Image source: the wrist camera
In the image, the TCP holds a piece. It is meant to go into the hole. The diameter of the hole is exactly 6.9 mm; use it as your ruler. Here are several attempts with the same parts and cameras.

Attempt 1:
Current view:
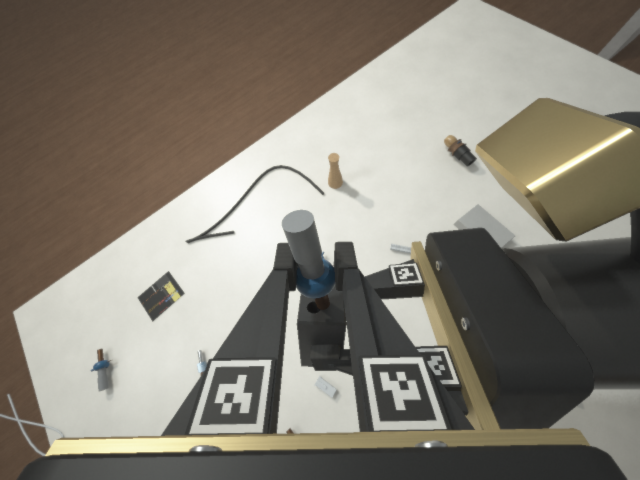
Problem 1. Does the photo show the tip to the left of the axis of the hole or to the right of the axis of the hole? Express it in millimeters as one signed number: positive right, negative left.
+4.5

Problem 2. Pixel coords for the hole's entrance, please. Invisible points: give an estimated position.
(313, 307)

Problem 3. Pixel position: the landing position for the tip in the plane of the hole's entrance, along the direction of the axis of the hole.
(323, 305)

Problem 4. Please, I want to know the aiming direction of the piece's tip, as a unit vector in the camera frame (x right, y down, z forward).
[0.18, 0.67, 0.72]

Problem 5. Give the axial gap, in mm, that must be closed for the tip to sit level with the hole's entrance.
0.8 mm

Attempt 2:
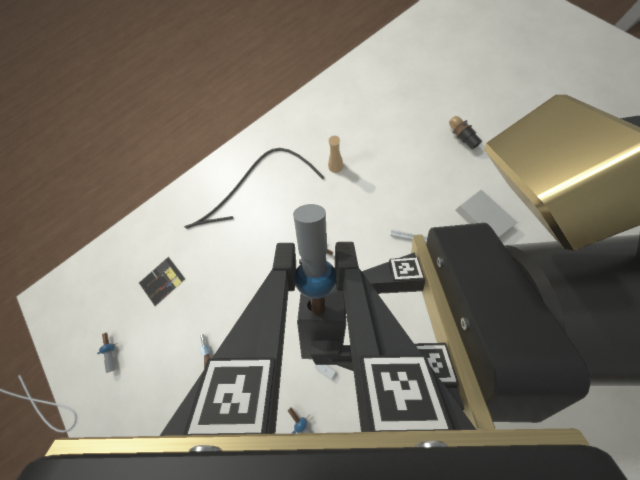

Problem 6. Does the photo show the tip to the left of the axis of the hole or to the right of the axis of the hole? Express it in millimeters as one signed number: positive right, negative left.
+2.0

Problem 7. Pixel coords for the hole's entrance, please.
(314, 305)

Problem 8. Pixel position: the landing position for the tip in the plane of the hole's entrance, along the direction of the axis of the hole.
(318, 309)

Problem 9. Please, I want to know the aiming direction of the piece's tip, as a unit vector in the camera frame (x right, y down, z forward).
[0.06, 0.75, 0.65]

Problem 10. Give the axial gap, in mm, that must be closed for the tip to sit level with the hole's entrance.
0.4 mm

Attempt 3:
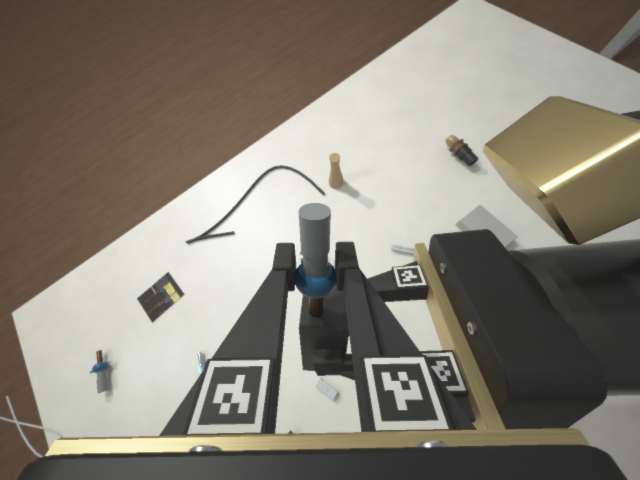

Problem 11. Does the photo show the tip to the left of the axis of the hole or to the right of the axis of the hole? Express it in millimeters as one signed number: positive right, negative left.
0.0

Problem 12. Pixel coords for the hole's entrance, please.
(316, 310)

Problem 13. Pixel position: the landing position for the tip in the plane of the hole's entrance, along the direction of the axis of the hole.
(316, 310)

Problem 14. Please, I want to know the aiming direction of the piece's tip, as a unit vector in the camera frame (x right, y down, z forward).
[0.01, 0.77, 0.63]

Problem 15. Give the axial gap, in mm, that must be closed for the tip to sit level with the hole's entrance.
0.1 mm

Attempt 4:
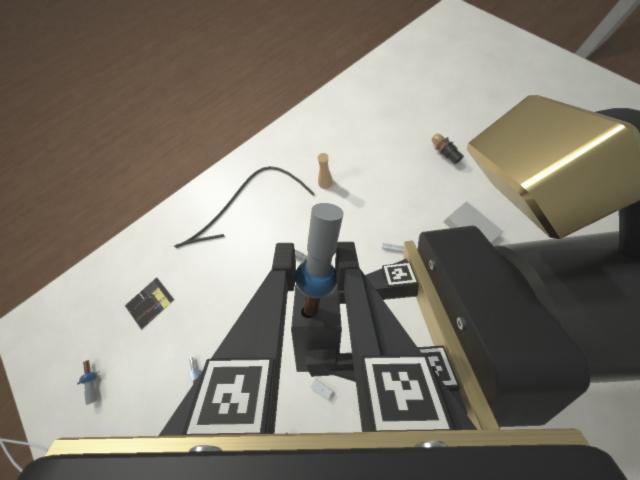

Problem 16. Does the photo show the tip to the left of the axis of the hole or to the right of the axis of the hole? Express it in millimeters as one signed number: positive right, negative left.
+1.2

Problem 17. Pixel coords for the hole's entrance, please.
(308, 311)

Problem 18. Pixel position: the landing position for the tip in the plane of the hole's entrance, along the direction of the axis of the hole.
(310, 311)

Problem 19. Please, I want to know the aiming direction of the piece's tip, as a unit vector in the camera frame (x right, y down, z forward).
[-0.11, 0.77, 0.63]

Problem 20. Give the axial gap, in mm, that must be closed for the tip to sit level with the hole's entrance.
0.5 mm

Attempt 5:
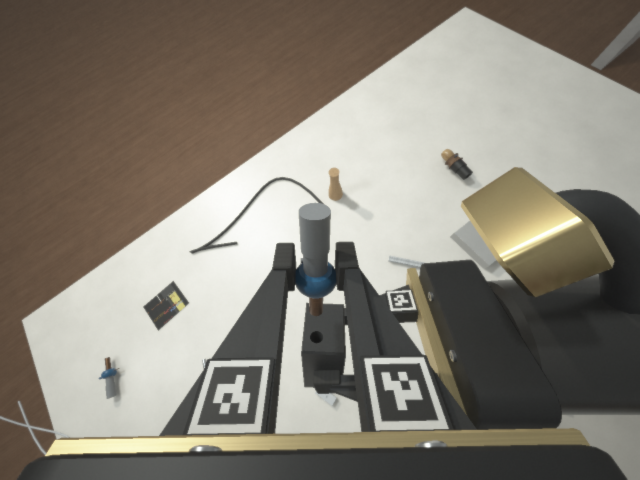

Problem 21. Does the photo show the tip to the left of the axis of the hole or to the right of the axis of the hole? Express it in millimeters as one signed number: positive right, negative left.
0.0

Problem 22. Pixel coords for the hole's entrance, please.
(316, 337)

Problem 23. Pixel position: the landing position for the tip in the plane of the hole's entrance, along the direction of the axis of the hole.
(316, 336)

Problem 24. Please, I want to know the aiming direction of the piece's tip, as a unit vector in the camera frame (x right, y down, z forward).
[0.01, 0.77, 0.63]

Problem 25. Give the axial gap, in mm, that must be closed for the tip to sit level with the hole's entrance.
22.6 mm

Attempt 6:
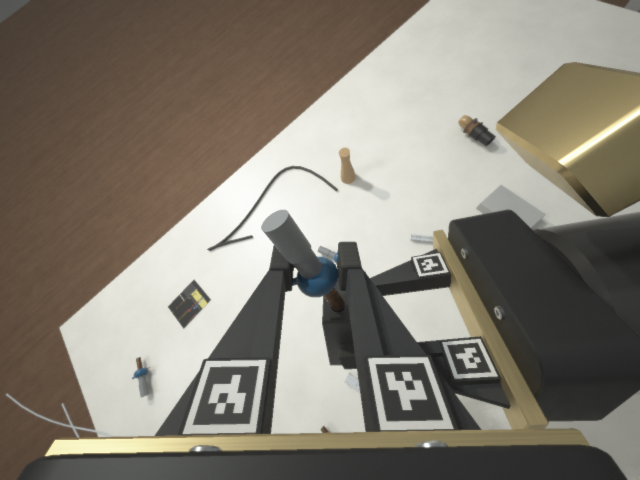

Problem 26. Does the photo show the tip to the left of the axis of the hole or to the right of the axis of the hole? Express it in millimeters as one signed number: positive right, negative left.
+0.4

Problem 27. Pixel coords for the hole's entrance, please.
(337, 305)

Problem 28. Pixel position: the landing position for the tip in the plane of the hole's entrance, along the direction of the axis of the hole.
(338, 308)

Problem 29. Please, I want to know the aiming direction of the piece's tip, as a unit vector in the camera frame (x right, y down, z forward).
[0.45, 0.67, 0.60]

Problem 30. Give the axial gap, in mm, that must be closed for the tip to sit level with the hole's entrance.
2.4 mm

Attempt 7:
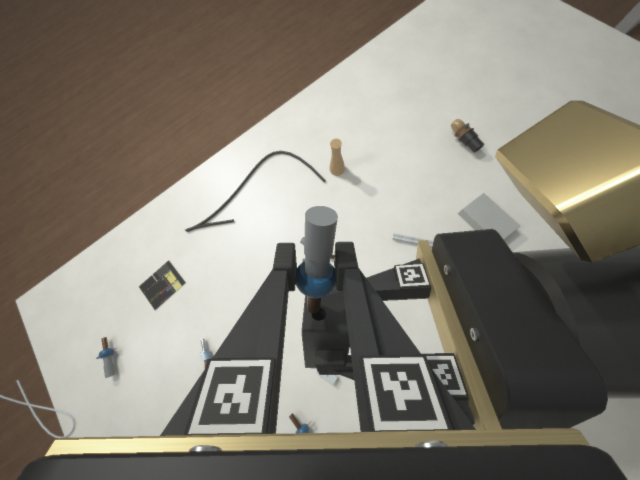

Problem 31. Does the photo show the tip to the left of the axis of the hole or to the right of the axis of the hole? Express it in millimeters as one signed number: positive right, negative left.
-2.5

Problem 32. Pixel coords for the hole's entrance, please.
(318, 313)

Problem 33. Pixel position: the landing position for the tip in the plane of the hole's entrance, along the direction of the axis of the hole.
(313, 308)

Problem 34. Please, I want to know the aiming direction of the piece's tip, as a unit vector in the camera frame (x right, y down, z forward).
[-0.06, 0.73, 0.68]

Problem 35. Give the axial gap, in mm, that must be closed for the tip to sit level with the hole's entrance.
0.6 mm

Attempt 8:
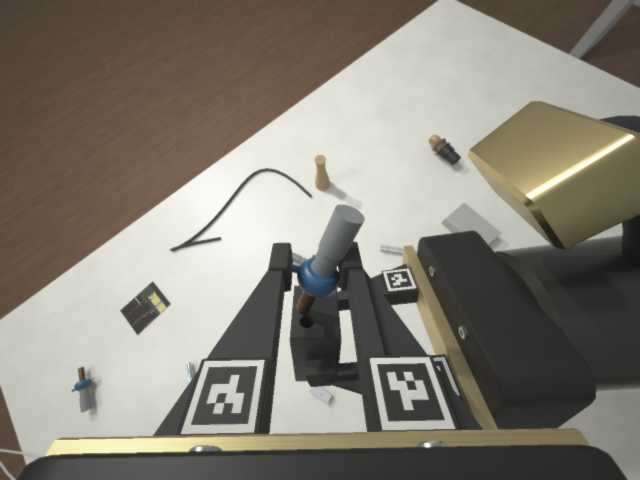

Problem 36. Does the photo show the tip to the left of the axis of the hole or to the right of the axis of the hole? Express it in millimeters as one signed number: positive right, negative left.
-1.7

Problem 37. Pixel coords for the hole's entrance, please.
(307, 321)

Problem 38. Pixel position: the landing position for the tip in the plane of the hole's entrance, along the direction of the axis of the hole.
(302, 313)

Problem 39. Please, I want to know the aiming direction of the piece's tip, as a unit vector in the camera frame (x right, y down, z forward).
[-0.32, 0.74, 0.59]

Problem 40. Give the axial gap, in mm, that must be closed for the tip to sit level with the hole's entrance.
3.1 mm
